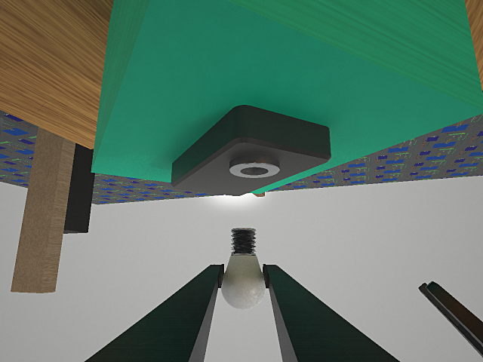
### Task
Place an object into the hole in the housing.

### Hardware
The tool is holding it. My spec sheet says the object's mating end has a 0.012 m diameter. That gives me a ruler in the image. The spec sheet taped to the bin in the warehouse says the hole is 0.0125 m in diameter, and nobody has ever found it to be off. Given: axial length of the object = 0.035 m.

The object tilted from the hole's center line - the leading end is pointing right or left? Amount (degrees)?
0 degrees

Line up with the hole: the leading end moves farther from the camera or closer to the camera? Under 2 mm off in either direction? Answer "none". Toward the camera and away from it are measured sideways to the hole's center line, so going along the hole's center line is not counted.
closer

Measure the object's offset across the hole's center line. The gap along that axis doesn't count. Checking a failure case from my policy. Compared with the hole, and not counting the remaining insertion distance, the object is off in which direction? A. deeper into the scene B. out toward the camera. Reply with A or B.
A
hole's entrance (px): [254, 171]
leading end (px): [243, 229]
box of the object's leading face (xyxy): [231, 227, 255, 230]
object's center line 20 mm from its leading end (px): [243, 274]
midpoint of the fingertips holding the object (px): [243, 268]
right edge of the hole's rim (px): [268, 171]
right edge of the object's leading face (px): [256, 229]
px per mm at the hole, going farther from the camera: 0.7
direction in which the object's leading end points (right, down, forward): [0.01, -0.97, 0.24]
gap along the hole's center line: 23.9 mm
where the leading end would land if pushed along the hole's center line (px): [243, 179]
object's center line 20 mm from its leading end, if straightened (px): [243, 274]
